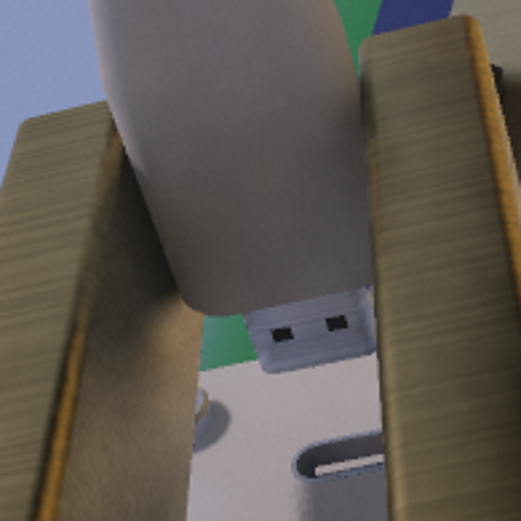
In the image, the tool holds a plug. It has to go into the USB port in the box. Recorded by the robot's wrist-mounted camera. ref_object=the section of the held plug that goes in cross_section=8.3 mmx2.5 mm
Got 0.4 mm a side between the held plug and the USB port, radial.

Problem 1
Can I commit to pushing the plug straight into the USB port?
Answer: Yes. It's lined up and straight, so guide it straight in.
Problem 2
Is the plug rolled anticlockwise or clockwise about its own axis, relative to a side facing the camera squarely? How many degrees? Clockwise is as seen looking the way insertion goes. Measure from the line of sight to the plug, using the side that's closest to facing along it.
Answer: clockwise, 11 degrees
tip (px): (322, 355)
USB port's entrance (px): (359, 453)
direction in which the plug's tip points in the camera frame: [0.27, 0.84, 0.47]
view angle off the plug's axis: 52 degrees
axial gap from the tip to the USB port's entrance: 9 mm
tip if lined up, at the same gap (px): (325, 352)
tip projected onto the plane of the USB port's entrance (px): (356, 456)
